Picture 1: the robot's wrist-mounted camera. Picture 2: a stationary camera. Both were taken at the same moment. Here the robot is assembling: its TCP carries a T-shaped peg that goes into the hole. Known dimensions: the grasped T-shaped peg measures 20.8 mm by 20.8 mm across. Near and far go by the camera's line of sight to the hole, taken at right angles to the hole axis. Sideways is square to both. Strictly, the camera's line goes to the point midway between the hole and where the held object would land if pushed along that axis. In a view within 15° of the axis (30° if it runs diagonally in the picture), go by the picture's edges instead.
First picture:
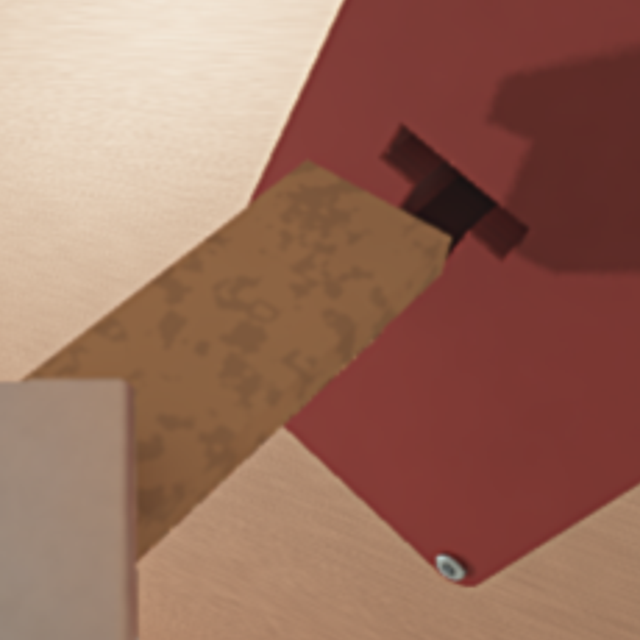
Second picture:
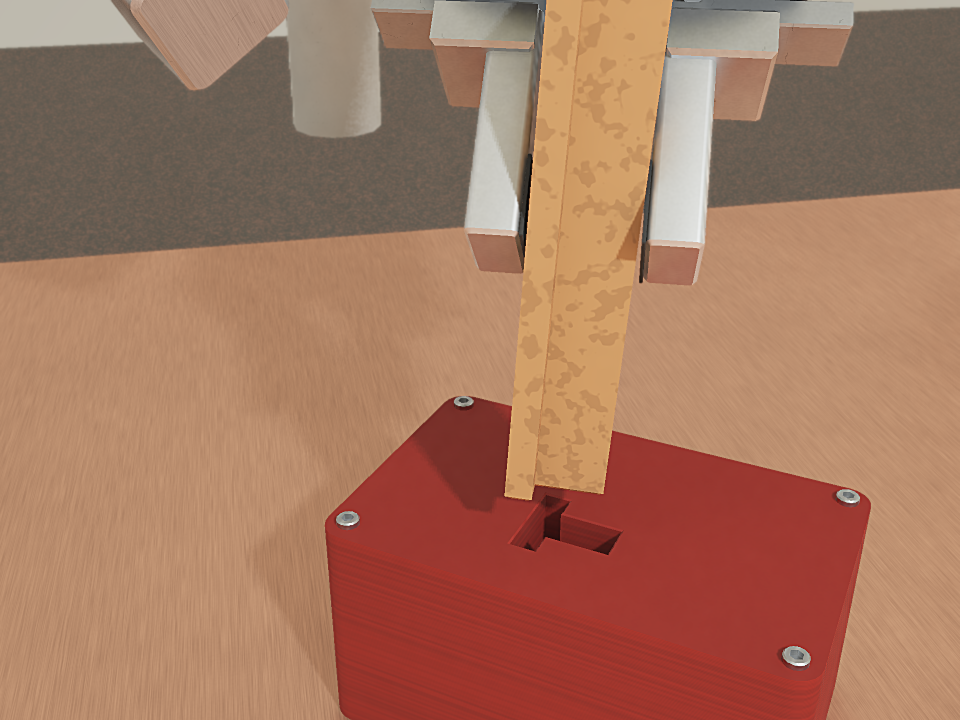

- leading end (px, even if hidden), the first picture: [370, 255]
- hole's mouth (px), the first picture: [426, 228]
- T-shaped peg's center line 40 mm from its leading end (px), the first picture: [153, 445]
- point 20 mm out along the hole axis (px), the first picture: [342, 302]
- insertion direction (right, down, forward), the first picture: [0.67, -0.55, 0.50]
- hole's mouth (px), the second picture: [571, 529]
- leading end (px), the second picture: [557, 479]
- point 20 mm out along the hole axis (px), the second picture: [574, 455]
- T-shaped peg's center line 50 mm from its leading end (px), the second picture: [580, 276]
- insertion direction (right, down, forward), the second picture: [0.00, 0.89, 0.47]
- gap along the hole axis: 13.8 mm
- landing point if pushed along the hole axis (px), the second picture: [555, 529]
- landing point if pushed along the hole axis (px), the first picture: [428, 205]
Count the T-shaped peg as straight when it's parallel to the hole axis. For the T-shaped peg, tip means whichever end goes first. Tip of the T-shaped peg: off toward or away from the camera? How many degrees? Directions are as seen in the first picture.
Toward, 4°
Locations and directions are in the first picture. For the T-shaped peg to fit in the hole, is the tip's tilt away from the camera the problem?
No
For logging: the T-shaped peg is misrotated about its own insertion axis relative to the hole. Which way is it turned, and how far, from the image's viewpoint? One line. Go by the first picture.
counterclockwise 17 degrees
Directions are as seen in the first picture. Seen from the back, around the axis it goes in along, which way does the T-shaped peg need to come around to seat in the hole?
Clockwise
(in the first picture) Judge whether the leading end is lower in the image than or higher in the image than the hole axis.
higher
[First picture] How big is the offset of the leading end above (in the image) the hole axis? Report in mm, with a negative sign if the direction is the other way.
2.2
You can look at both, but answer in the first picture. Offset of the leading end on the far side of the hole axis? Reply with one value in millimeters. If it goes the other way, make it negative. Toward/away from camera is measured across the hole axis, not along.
-2.8
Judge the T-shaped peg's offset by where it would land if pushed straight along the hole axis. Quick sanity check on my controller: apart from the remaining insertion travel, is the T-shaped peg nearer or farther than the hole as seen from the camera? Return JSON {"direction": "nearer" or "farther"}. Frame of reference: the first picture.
{"direction": "nearer"}
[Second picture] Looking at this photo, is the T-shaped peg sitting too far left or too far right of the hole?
It's sitting too far left.
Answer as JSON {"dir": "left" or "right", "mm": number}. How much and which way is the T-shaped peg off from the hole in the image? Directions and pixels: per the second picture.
{"dir": "left", "mm": 3.6}
